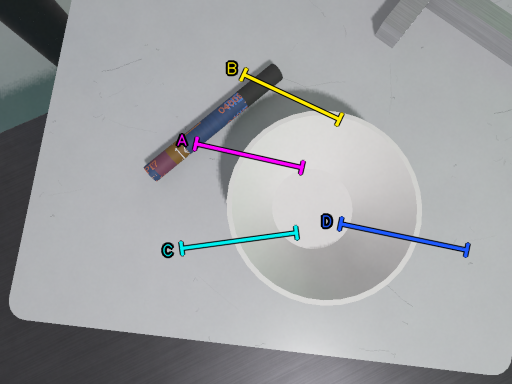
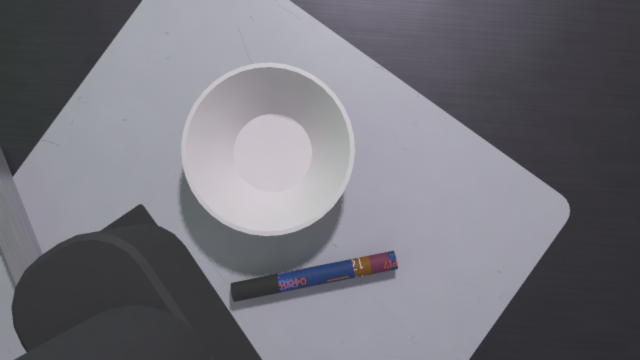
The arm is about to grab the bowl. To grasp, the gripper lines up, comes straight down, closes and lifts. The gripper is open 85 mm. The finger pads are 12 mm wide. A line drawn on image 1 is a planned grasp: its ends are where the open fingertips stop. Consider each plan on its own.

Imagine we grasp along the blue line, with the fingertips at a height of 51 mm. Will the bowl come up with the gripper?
No

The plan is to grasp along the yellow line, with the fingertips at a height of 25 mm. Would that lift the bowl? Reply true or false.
false
